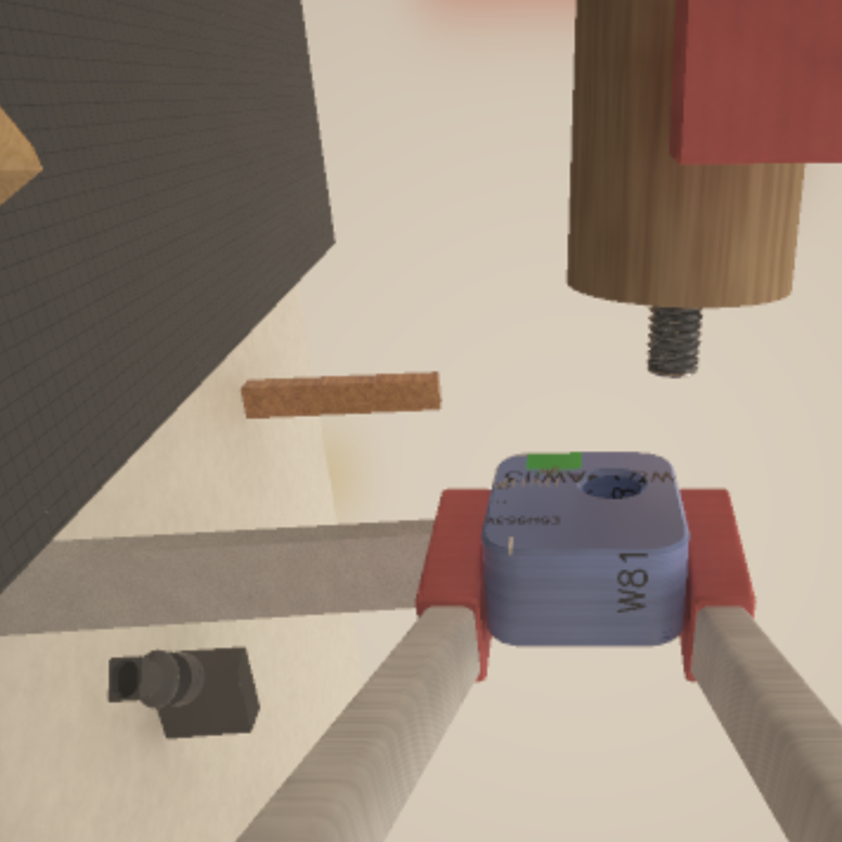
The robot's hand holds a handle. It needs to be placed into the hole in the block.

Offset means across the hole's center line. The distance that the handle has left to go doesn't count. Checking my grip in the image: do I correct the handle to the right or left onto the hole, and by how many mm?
Left, 8.6 mm
